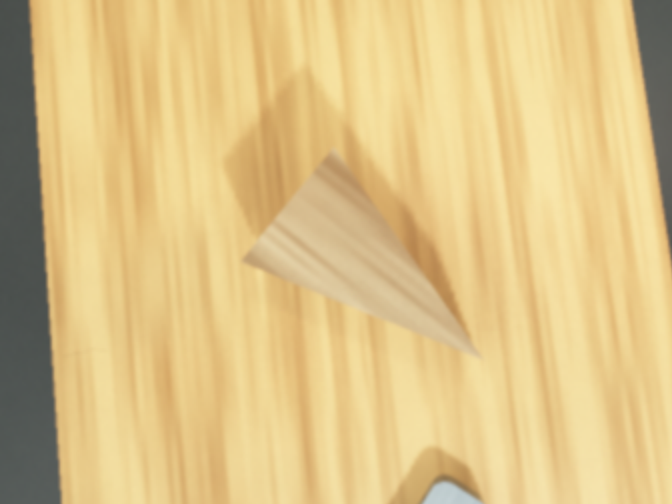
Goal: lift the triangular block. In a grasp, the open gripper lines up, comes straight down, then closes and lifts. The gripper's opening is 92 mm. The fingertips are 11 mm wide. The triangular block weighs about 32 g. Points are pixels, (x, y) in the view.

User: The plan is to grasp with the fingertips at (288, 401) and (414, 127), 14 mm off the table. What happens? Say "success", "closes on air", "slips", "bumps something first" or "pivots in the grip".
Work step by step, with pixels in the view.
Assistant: Way in: clear.
The fingers overlap it by 23 mm from their tips.
Width at the pads: 32 mm
Once gripped, the pads press on it about 15° from head-on.
Weight: about 32 g
Center of mass: (358, 259), 3 mm horizontally from the middle of where it's gripped
The pads can hold that.
Answer: success
